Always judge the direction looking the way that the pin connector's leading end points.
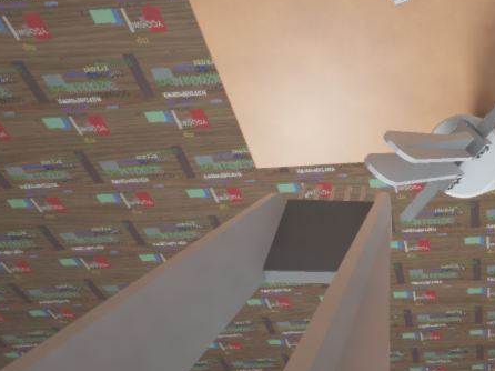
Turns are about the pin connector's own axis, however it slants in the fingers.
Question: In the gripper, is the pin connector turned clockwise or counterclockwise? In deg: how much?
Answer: 3 degrees clockwise
